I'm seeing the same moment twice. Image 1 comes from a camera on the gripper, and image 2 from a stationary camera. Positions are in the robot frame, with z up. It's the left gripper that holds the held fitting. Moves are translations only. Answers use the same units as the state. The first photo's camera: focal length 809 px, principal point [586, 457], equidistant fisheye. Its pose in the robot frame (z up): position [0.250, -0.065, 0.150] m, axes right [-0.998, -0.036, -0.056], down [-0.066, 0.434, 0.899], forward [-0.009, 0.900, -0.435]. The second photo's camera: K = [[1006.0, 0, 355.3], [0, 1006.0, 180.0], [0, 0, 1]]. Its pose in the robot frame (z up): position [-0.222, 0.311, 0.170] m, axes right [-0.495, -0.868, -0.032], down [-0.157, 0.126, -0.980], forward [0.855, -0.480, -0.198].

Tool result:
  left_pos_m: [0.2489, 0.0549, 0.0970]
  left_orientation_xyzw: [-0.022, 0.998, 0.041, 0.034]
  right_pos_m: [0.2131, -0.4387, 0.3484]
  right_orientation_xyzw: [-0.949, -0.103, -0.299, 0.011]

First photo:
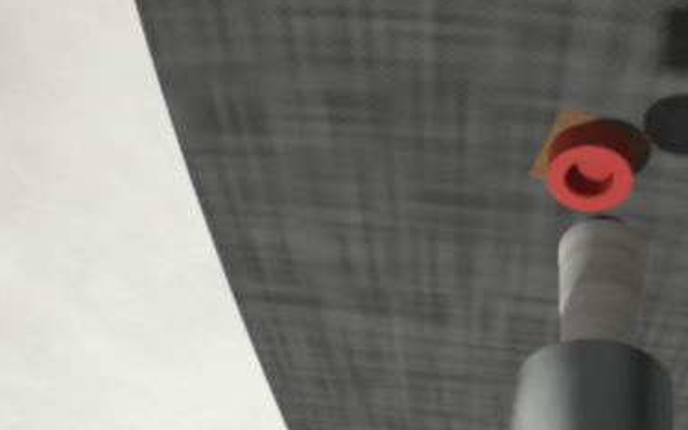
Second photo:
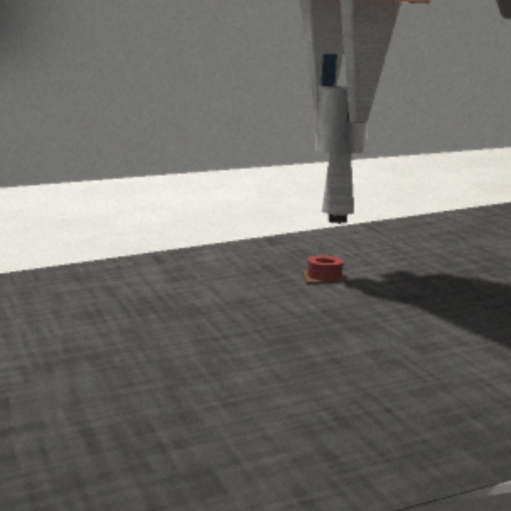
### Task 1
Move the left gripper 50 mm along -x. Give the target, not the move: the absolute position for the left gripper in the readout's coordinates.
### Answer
[0.1989, 0.0549, 0.0970]
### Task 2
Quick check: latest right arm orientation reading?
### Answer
[-0.949, -0.103, -0.299, 0.011]
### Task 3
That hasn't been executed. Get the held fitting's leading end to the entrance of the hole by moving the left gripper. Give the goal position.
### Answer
[0.2531, 0.0609, 0.0755]
